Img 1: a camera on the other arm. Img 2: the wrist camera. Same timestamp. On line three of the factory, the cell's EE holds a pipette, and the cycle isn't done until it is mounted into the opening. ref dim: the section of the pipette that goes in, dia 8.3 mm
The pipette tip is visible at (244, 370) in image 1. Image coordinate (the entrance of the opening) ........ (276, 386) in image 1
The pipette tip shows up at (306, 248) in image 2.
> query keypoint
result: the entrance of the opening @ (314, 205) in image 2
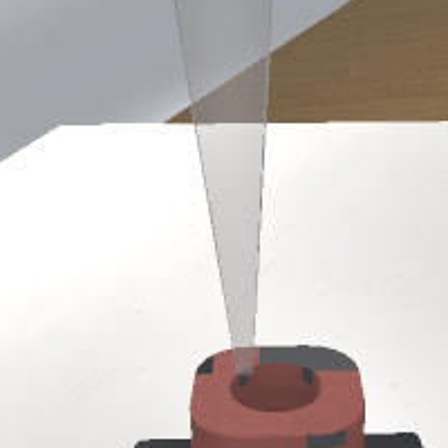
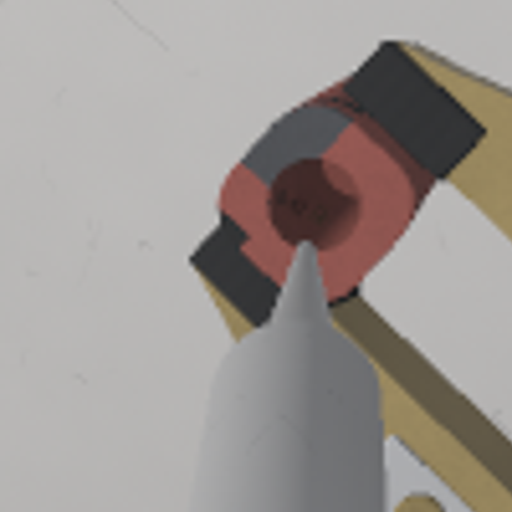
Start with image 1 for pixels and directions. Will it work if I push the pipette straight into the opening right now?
No. Tilt the pipette's rear end 10 deg away from the camera, pivoting on its tip. Shift the pipette 3.2 mm right and 2.3 mm away from the camera. Then slide it straight in.
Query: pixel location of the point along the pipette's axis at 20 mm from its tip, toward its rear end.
(234, 197)
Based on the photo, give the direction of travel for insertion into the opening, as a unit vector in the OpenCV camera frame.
[0.00, 0.93, 0.36]
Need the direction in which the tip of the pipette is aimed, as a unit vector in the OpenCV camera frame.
[0.00, 0.86, 0.52]
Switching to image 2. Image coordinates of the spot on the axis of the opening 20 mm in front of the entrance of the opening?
(283, 235)
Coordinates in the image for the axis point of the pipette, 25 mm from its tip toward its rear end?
(300, 329)
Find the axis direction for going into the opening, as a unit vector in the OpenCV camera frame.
[0.12, -0.11, 0.99]
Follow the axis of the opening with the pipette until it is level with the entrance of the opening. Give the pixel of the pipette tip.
(311, 243)
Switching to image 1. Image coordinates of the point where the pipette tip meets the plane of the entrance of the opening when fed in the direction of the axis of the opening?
(245, 399)
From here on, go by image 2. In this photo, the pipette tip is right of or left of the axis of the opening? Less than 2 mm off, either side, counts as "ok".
ok
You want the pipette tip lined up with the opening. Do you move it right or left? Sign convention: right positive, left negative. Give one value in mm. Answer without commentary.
0.3
